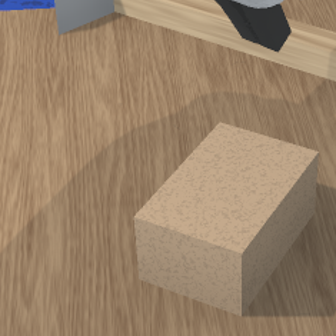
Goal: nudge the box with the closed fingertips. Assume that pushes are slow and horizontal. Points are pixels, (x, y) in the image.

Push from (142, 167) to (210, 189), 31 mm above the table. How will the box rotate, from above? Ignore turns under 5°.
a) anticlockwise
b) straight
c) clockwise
b
